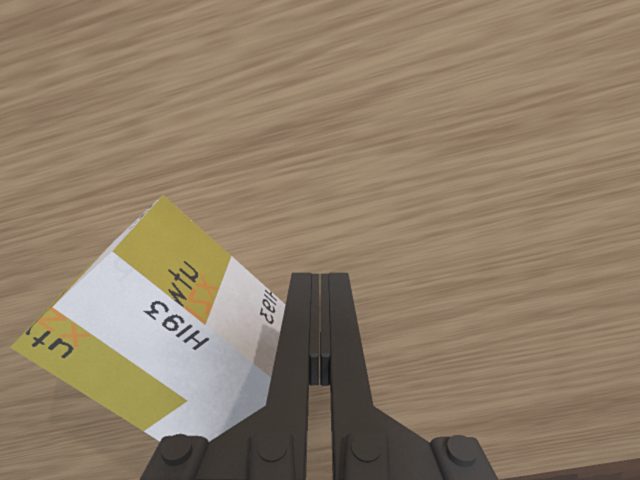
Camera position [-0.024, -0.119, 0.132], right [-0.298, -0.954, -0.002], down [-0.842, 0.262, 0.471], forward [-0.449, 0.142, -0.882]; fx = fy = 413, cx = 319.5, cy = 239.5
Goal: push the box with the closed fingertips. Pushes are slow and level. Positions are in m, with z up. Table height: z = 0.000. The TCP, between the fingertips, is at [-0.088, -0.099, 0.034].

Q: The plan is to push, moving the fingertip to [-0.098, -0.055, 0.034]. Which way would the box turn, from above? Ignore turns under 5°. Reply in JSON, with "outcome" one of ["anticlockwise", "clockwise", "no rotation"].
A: {"outcome": "no rotation"}

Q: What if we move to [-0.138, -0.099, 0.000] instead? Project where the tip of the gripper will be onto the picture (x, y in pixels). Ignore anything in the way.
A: [356, 335]

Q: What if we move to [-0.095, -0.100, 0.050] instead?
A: [331, 341]
